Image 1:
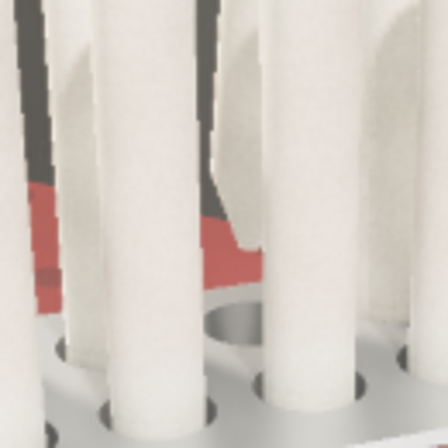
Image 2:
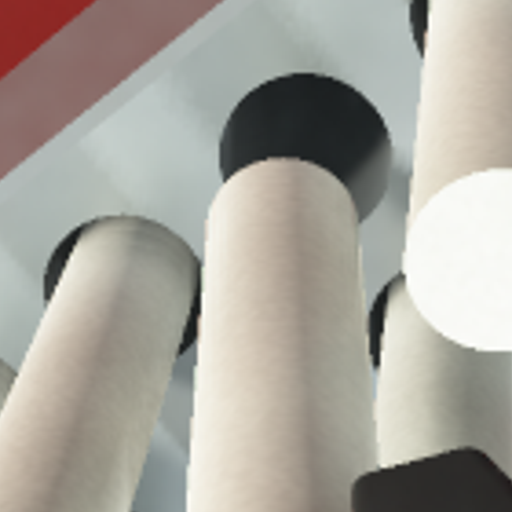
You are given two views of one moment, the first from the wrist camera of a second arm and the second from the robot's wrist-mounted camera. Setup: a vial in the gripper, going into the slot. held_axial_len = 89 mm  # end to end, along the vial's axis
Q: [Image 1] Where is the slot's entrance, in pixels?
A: [253, 323]

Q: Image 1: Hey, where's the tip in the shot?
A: [249, 245]

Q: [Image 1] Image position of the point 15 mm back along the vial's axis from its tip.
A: [257, 129]

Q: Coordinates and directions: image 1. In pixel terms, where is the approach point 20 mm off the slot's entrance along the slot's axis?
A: [251, 170]

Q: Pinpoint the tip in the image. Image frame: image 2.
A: [282, 182]

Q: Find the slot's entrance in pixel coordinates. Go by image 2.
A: [305, 158]

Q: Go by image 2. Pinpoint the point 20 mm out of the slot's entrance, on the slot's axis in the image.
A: [284, 255]

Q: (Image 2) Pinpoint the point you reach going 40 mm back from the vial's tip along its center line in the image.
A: [284, 427]

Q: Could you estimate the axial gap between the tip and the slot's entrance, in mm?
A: 9.7 mm

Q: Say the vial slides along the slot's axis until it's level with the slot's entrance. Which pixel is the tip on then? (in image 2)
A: [293, 139]

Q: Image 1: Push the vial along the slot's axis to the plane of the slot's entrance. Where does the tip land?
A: [250, 317]

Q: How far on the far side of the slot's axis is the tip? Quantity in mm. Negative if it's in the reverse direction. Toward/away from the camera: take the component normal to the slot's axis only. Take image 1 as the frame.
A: 1.7

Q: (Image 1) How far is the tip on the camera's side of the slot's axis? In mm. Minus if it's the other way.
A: -1.7

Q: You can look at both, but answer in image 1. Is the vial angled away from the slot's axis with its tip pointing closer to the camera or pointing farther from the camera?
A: Farther

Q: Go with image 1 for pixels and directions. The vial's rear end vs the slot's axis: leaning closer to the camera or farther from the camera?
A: Closer

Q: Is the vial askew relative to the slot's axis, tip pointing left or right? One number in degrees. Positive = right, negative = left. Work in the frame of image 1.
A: -5

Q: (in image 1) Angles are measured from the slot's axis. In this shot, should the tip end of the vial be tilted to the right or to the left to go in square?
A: It should be tilted to the right.

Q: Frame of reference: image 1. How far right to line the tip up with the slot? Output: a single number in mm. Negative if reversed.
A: 0.4

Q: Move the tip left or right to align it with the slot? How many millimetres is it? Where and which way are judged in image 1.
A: Right, 0.4 mm
